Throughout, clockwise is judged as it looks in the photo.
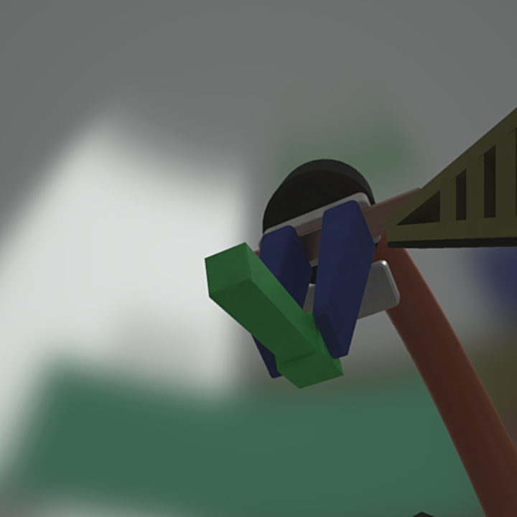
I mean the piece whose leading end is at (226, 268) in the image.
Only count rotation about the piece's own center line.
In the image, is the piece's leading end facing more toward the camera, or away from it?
toward
